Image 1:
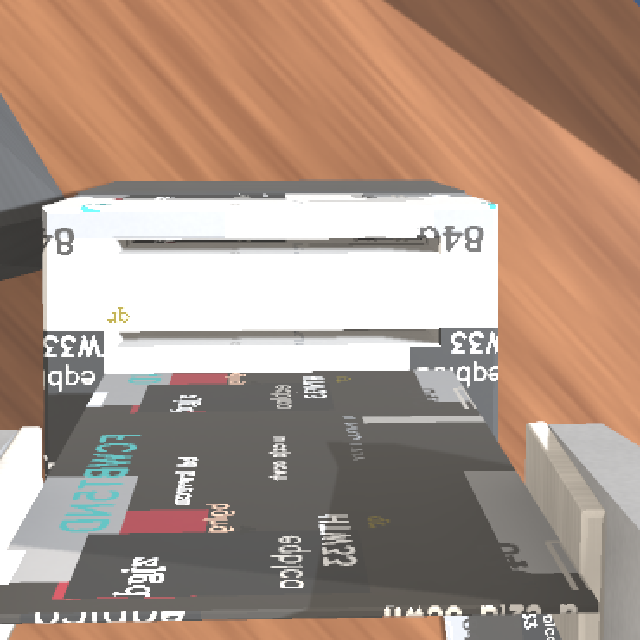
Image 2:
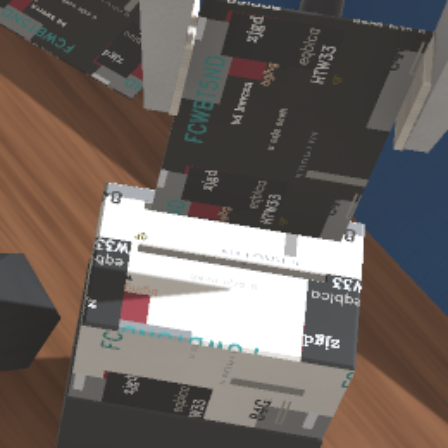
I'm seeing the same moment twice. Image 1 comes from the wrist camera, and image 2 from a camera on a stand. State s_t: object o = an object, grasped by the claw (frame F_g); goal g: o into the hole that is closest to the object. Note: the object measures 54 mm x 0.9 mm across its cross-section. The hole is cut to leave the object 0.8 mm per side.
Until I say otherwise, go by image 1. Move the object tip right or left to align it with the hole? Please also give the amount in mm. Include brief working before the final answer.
Tip at (279, 374), hole at (278, 338)
Gap along the axis ≈ 20.8 mm
Pushed straight in, it lands at (279, 350)
Its miss has a component of 1.1 px right
Scale that way ≈ 5.79 px/mm
Offset = 1.1 / 5.79 = 0.2 mm
Answer: 0.2 mm left
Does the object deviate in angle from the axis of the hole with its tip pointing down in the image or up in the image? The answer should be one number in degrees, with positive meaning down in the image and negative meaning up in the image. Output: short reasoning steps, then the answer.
Tip at (279, 374)
50 mm back along its center line: (283, 478)
If it were straight, that would be at (280, 459)
The difference has a component of 18.7 px down in the image
At about 8.6 px/mm, that's 18.7 / 8.6 = 2.2 mm
Its rear end leans asin(2.2 / 50) = 3° that way, so its tip points up in the image
Answer: -3
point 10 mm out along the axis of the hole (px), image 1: (278, 348)
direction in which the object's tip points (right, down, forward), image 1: [-0.04, -0.08, 1.00]
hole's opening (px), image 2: (231, 262)
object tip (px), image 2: (245, 225)
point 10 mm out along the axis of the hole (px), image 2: (238, 242)
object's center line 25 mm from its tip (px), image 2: (264, 171)
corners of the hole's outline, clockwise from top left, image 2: (138, 243), (326, 274), (325, 281), (137, 250)
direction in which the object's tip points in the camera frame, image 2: [-0.03, 0.44, 0.90]
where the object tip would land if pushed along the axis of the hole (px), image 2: (231, 268)
